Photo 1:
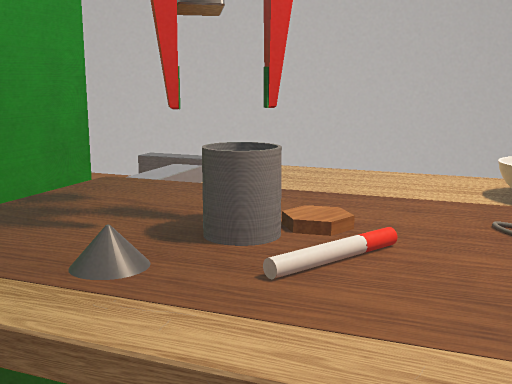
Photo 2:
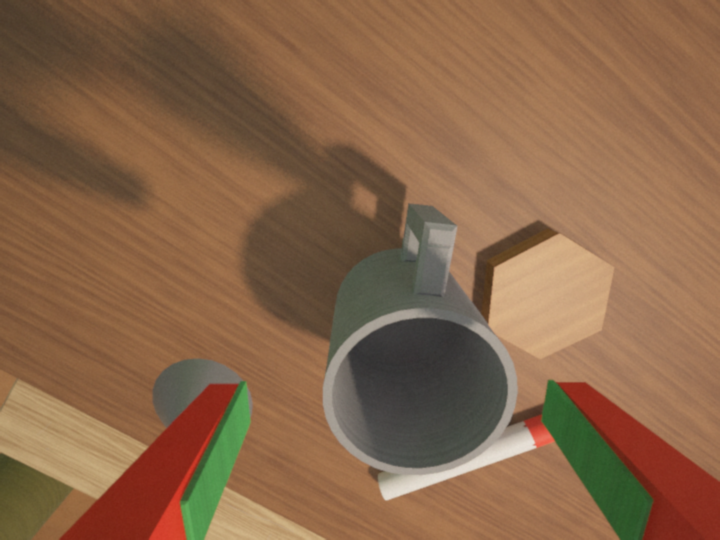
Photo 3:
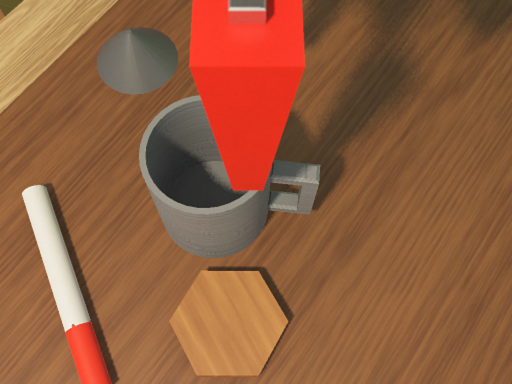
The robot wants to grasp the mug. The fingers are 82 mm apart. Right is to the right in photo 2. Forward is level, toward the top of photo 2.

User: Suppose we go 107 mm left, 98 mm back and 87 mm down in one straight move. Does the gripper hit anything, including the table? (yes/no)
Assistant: yes
